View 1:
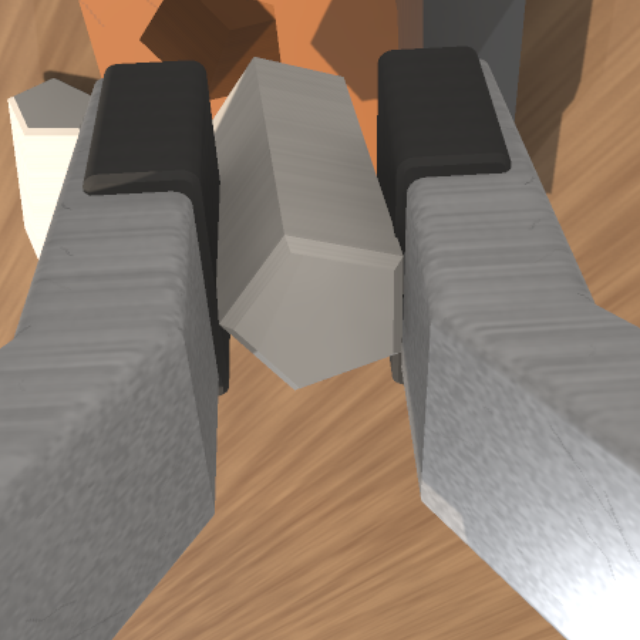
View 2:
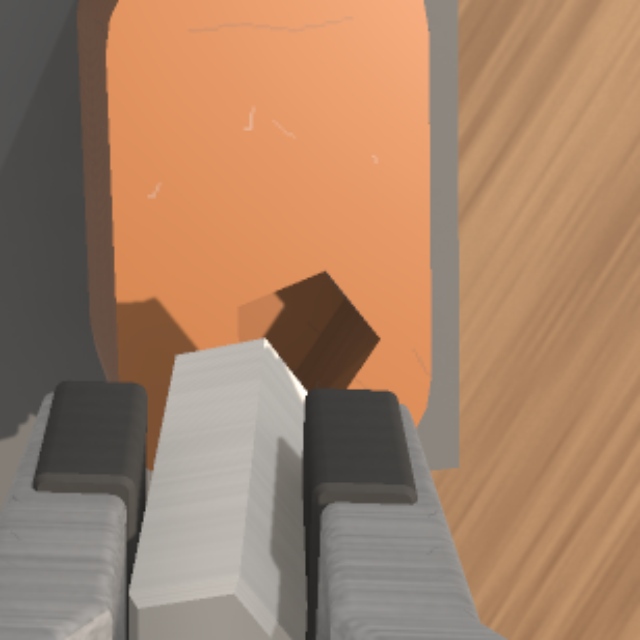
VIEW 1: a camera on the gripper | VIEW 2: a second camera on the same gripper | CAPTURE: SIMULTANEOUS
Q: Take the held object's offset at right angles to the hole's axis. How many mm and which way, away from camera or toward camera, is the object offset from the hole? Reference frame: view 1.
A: 3 mm toward the camera.
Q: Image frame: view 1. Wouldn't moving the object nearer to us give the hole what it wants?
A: No
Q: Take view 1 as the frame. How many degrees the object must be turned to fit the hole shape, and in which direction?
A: 2° counterclockwise
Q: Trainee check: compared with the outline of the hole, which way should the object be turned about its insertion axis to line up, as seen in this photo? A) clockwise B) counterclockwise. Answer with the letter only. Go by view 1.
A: B
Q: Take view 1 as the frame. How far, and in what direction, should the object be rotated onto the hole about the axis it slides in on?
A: 2 degrees counterclockwise
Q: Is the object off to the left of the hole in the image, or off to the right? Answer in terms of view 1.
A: It's off to the right.
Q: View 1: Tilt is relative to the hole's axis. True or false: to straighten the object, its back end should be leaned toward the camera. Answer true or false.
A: false
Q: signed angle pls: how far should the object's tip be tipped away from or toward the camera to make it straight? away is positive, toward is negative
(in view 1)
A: -19°
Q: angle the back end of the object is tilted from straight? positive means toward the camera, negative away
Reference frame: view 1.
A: +19°
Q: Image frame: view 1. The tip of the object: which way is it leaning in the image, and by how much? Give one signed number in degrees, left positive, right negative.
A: 11°
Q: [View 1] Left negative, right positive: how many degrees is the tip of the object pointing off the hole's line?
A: -11°
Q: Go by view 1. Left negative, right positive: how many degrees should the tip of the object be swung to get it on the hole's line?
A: 11°
